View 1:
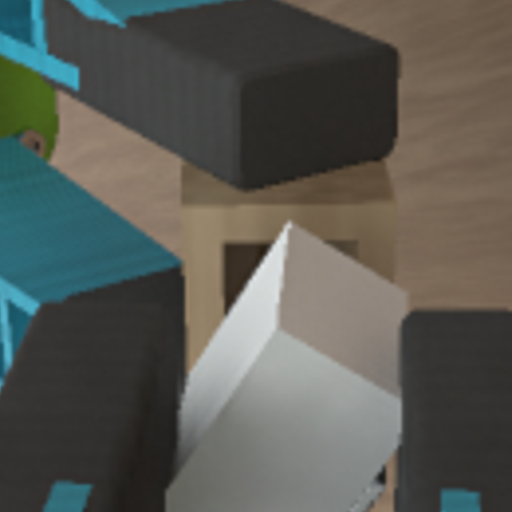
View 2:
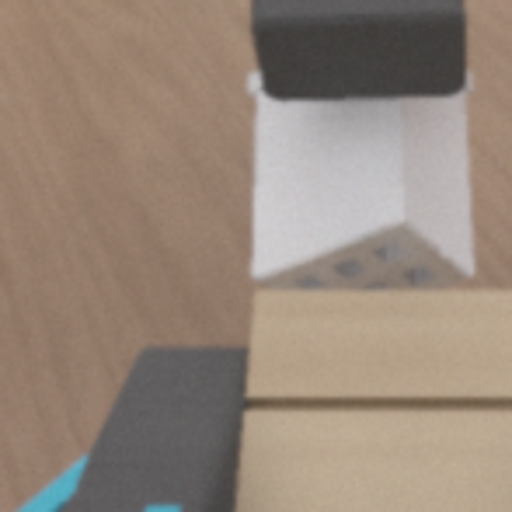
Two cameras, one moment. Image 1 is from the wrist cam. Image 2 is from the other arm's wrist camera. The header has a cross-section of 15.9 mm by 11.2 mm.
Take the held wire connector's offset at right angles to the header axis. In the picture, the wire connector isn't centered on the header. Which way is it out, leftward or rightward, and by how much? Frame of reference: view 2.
Leftward, 3.5 mm
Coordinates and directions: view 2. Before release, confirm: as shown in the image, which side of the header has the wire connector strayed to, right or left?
Left
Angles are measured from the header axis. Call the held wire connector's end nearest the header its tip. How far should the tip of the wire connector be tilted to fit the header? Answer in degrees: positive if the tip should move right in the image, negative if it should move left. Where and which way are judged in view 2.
-3°
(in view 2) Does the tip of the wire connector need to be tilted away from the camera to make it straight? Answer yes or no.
no
